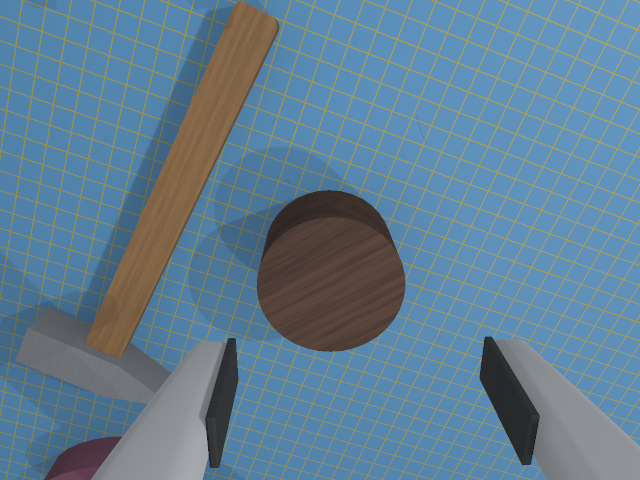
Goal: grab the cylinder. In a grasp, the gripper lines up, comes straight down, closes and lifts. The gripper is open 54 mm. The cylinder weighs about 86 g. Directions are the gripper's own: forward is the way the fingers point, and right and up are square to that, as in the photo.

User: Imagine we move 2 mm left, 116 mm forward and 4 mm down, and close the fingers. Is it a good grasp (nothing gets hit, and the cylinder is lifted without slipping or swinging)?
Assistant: No.

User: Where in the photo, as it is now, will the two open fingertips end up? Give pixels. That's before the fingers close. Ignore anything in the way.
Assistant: (269, 213) and (394, 212)
